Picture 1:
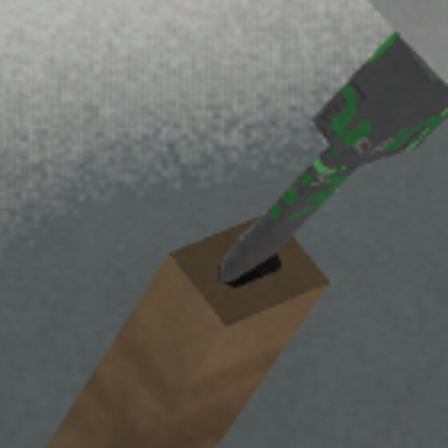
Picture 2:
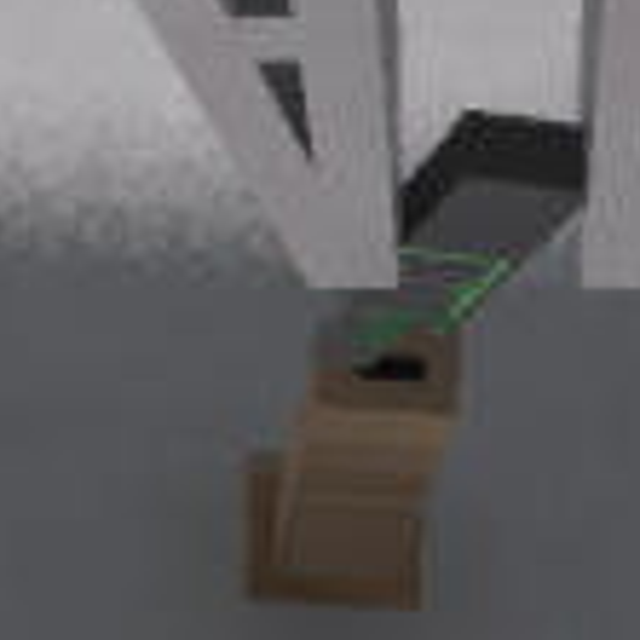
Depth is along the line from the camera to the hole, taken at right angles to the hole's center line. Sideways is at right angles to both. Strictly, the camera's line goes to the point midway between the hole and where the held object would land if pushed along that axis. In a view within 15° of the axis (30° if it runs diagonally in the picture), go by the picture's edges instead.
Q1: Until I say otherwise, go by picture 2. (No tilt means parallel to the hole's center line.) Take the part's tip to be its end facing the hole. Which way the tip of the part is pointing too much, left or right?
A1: It points too much to the left.

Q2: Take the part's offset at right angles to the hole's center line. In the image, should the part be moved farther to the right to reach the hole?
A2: Yes

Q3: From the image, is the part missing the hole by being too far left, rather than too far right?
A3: Yes

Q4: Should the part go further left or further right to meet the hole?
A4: right

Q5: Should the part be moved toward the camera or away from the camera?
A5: away from the camera

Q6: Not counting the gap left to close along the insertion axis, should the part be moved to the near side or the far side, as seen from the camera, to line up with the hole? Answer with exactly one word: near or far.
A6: far

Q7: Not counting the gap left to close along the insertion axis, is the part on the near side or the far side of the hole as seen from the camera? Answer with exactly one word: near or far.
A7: near

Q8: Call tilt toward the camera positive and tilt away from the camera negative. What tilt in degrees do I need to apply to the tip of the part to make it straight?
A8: +2.5°

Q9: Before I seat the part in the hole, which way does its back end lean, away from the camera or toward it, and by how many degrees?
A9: Toward the camera, by 2.5 degrees.
